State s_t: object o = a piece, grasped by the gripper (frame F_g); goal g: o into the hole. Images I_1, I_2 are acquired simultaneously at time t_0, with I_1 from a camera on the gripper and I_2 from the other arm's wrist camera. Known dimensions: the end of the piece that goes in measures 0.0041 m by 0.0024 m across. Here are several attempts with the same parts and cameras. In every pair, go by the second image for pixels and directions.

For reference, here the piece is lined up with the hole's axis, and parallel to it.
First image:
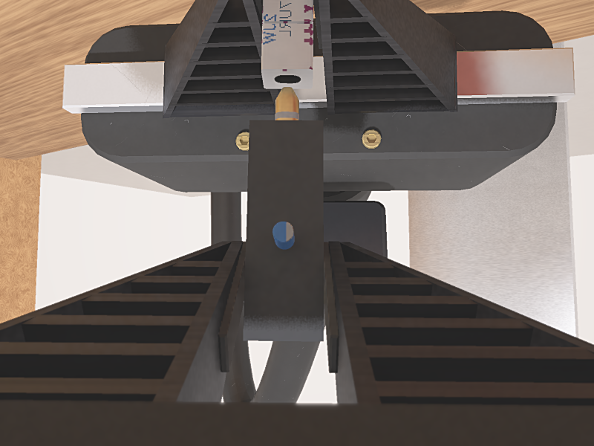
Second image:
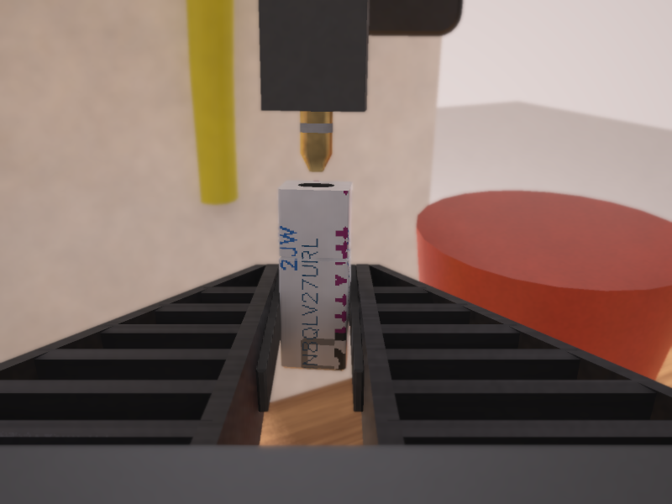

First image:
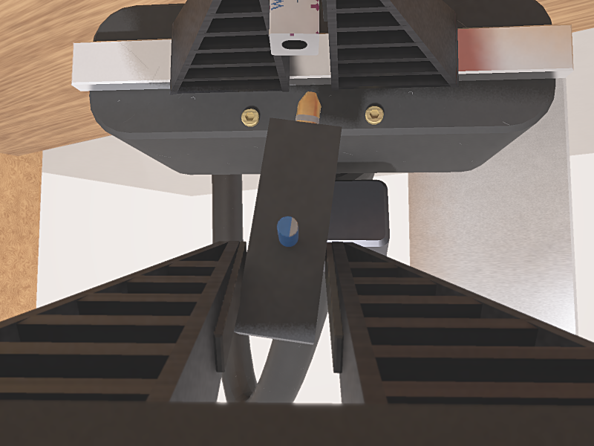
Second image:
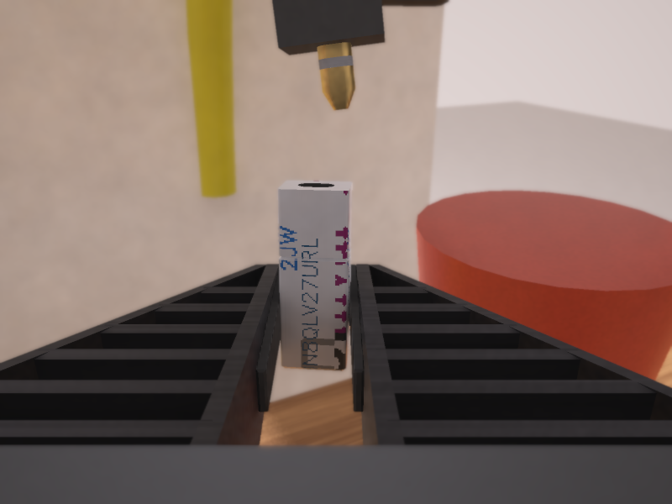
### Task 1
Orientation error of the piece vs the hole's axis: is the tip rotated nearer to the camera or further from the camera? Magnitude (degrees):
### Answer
Nearer, 4°

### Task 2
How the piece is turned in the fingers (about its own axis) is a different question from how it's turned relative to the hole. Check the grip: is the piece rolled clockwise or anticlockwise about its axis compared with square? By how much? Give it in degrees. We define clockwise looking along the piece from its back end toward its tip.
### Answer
0°

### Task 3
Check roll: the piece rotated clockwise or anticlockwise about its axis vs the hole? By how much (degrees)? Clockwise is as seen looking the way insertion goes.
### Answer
0°

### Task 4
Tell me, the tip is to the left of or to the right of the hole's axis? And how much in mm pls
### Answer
Right, 3 mm

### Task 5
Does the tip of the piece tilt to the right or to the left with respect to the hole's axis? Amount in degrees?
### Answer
Right, 7°

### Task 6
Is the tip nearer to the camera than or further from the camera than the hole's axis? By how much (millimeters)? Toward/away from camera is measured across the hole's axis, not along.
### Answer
Nearer, 1 mm

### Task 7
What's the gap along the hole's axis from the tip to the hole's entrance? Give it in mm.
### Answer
9 mm

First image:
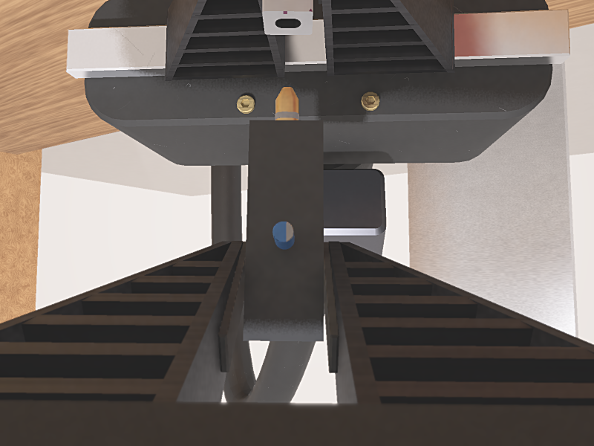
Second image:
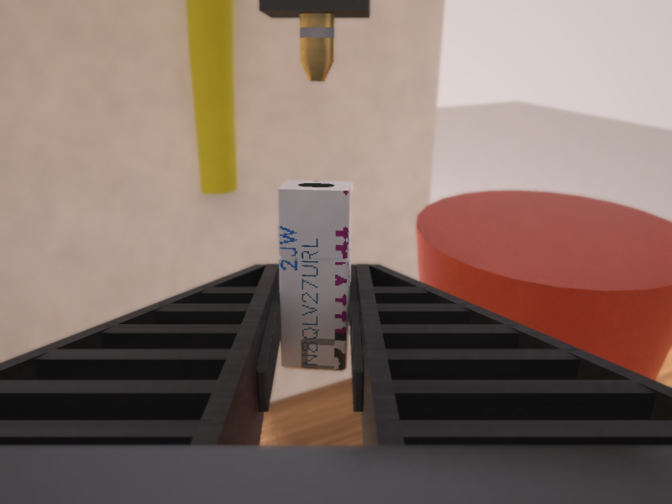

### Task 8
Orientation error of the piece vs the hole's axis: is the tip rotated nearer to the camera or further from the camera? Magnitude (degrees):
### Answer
0°

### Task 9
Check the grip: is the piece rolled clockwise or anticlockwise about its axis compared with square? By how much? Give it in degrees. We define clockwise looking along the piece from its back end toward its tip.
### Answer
0°

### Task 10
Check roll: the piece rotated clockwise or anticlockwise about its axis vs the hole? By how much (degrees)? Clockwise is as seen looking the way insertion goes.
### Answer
0°

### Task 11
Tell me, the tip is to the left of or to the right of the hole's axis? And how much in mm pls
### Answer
0 mm

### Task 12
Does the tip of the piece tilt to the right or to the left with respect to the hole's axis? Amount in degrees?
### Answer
0°

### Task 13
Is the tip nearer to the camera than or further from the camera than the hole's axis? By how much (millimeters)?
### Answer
0 mm

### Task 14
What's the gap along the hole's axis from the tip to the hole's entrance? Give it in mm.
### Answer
12 mm

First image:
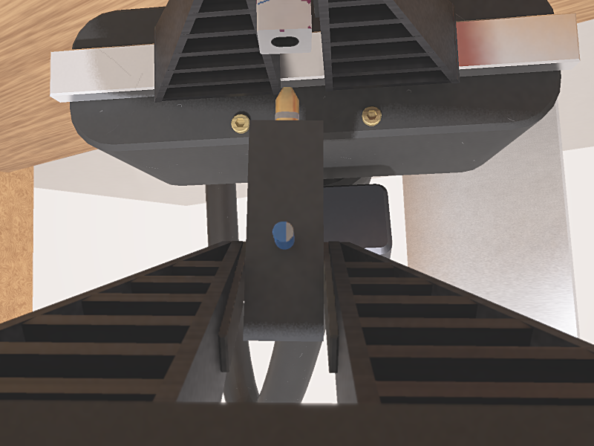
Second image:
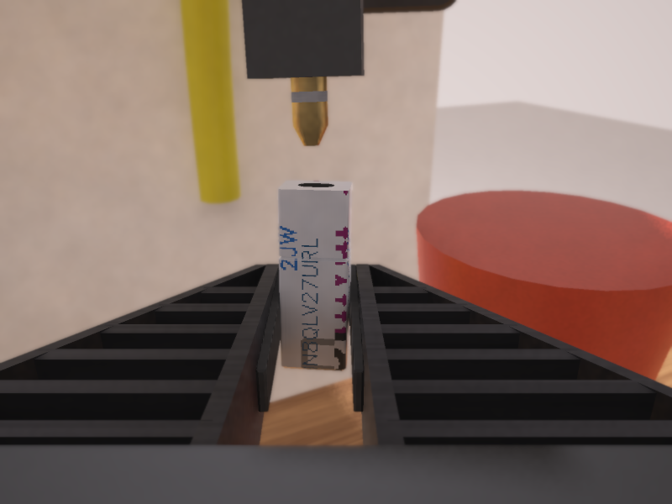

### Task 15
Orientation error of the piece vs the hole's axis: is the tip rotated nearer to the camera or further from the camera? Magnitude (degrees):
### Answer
0°

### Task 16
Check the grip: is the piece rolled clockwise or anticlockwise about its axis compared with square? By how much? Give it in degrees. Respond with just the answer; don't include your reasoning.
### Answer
0°

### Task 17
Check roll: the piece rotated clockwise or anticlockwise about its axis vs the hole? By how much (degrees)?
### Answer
0°

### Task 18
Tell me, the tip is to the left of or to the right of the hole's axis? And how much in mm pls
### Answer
Left, 1 mm

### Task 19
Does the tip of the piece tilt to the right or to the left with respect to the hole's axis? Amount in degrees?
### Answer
Right, 2°

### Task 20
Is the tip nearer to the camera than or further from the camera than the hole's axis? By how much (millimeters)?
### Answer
Nearer, 6 mm

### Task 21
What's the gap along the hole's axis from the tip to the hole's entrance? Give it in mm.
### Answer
5 mm

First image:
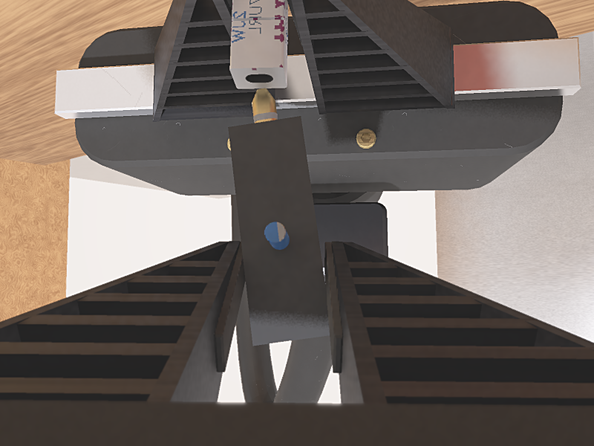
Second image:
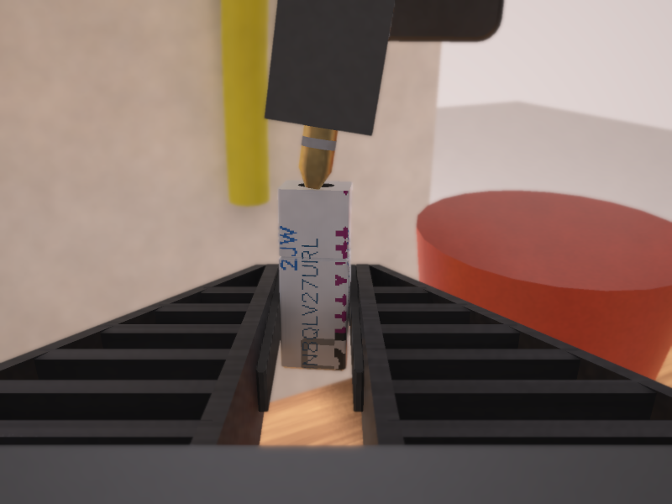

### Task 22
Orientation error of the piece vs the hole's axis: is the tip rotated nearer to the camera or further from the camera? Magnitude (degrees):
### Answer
Further, 1°

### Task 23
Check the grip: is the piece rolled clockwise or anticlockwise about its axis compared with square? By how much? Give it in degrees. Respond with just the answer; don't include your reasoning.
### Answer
Anticlockwise, 3°

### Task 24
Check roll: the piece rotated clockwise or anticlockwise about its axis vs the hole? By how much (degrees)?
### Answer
0°

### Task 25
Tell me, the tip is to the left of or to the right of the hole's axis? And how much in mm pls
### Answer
0 mm

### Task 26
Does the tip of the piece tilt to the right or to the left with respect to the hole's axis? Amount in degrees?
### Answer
Left, 8°

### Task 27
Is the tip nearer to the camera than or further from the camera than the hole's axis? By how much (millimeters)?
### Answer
Nearer, 4 mm

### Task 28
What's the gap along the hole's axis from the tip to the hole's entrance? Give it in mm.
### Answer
0 mm
